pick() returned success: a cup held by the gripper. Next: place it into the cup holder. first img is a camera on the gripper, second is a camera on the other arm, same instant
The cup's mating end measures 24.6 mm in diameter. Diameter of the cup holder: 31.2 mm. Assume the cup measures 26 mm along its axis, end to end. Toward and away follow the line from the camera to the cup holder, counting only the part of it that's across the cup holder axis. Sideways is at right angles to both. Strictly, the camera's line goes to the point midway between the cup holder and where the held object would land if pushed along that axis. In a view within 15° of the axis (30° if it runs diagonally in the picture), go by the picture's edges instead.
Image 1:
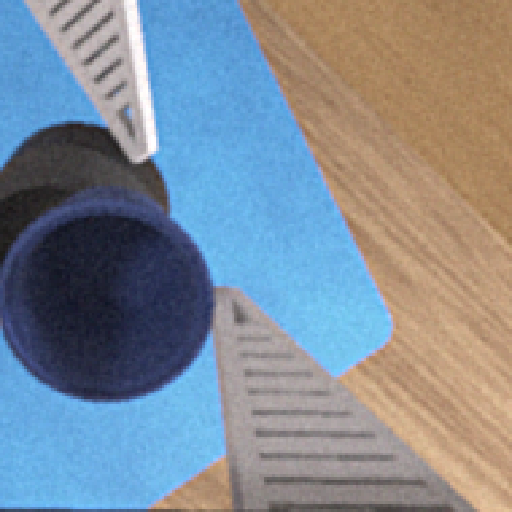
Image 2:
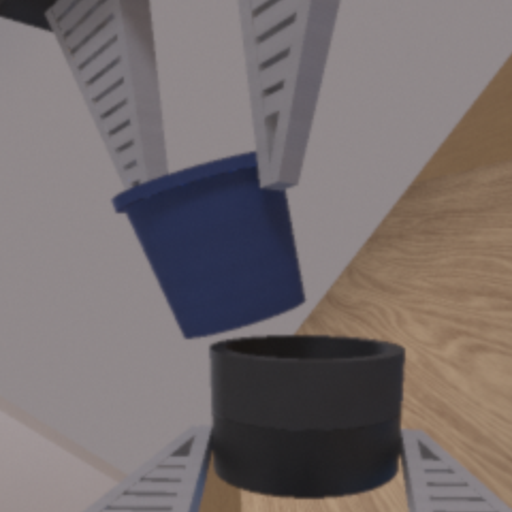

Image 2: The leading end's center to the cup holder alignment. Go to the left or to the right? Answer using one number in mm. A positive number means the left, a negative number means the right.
-12.1
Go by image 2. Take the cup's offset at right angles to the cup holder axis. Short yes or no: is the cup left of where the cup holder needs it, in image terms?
Yes
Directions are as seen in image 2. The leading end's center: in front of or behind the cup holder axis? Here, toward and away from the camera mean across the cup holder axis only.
Behind
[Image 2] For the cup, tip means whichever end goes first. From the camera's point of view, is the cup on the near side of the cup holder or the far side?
The far side.
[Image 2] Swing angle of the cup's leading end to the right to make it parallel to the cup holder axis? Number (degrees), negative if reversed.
-17
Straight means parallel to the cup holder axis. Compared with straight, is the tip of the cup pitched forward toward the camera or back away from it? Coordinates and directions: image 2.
The tip is pitched back away from the camera.
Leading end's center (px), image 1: [110, 253]
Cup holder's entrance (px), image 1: [57, 260]
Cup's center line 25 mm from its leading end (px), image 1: [106, 303]
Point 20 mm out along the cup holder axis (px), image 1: [27, 322]
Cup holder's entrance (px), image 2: [307, 346]
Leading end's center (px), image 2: [244, 318]
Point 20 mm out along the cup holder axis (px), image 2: [308, 235]
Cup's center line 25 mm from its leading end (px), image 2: [201, 182]
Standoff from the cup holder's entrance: 4.8 mm
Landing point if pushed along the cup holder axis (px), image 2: [245, 343]
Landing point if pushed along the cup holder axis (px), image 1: [115, 239]
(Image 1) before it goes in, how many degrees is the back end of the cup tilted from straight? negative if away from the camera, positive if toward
+16°
